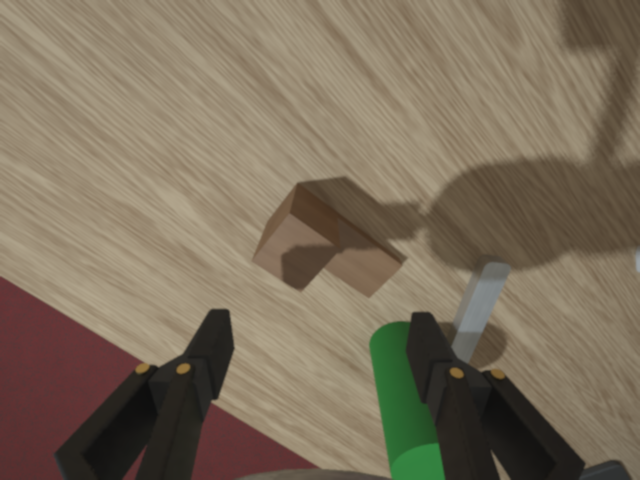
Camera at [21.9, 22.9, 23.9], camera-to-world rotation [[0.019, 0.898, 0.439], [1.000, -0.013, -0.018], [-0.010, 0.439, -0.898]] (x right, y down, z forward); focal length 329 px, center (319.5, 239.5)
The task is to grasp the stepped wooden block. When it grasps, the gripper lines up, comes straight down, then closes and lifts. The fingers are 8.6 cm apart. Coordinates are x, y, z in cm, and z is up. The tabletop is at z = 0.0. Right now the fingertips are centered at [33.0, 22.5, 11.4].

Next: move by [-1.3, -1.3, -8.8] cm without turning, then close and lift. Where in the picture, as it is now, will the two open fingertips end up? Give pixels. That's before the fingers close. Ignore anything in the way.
[242, 230] and [362, 232]

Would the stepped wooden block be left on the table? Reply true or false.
false
